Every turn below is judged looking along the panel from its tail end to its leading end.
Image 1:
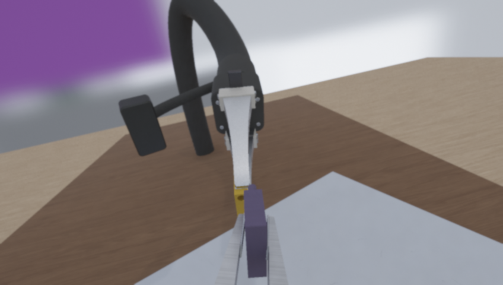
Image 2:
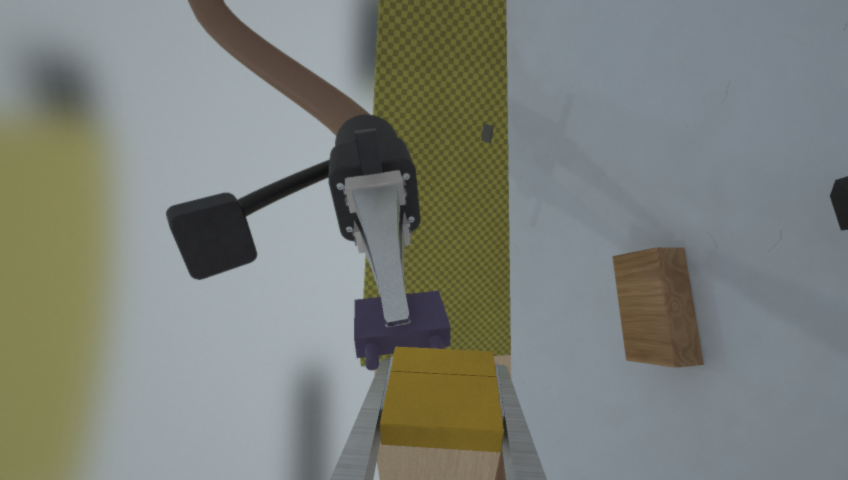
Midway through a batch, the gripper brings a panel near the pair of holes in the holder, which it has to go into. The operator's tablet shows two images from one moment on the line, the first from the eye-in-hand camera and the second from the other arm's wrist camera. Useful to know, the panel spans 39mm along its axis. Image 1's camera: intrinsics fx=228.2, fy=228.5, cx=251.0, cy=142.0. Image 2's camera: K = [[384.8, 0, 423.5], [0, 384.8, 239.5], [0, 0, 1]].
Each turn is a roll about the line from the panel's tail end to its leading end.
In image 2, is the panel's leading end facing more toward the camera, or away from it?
Toward
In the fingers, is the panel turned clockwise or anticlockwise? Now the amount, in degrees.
4° anticlockwise
